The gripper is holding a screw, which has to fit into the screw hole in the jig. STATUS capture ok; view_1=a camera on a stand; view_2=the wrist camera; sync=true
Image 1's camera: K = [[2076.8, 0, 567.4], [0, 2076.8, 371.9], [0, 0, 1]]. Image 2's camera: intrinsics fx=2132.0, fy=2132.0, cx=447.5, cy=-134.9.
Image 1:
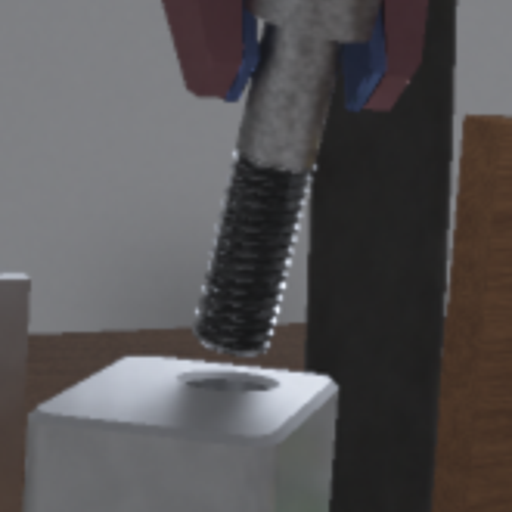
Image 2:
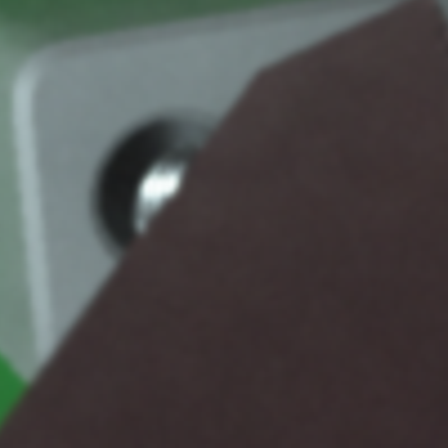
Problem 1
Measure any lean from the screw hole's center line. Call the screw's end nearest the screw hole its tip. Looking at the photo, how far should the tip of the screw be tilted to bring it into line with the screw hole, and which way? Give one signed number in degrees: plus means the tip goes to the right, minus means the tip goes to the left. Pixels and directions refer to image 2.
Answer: 8°
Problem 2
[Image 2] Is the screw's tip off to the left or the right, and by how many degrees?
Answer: The left, 8°
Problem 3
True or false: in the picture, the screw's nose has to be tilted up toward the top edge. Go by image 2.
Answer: True
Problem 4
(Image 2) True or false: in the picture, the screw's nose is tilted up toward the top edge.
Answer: False
